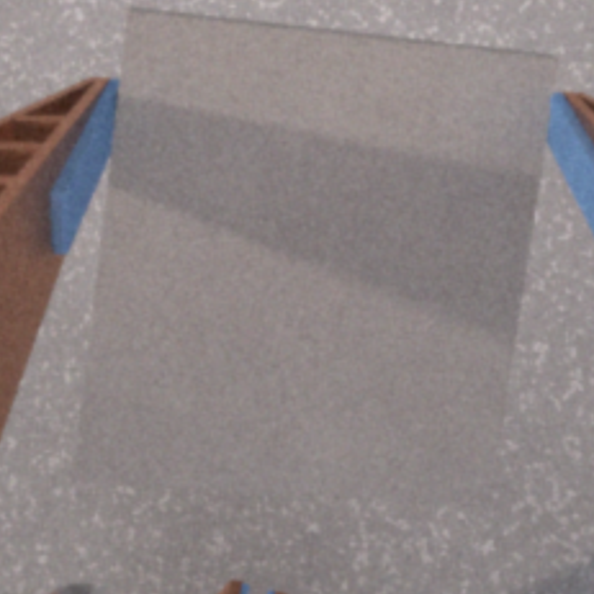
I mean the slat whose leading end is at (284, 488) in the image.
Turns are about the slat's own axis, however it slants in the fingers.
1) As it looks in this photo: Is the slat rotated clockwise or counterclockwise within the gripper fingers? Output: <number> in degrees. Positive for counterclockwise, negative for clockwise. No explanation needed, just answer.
5

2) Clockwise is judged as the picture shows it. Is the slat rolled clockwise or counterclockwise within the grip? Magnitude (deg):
Counterclockwise, 5°
